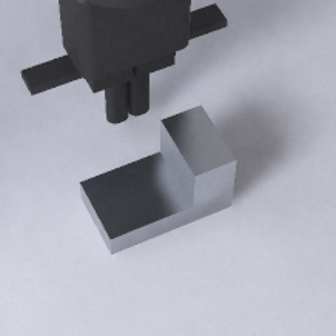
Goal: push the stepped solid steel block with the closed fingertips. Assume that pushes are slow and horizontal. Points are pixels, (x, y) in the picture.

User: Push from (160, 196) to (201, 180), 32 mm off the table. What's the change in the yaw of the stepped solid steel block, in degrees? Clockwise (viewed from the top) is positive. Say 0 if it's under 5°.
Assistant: -27
